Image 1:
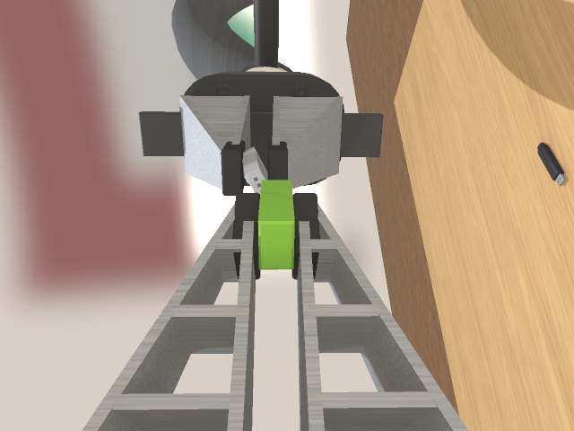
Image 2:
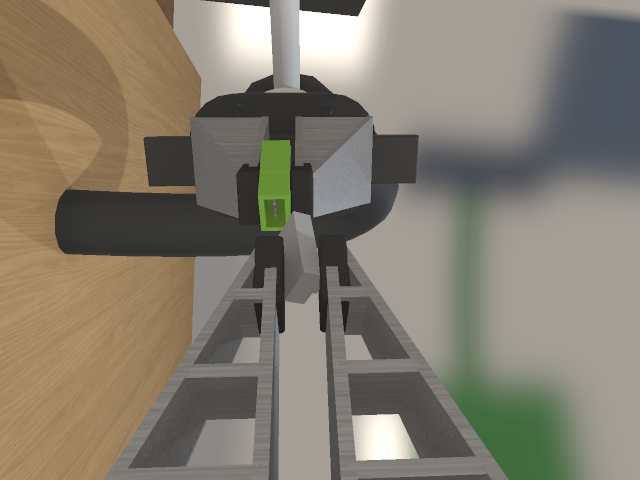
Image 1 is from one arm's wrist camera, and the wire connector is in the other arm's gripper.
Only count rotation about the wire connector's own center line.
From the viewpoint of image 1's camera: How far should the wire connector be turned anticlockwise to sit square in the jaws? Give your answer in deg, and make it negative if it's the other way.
-26
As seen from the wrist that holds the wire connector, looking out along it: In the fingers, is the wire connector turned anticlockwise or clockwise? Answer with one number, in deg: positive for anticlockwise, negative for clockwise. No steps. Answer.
-26
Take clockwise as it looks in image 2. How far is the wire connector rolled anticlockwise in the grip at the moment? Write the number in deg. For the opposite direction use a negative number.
-26
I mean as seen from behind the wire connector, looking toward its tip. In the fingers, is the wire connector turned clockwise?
Yes
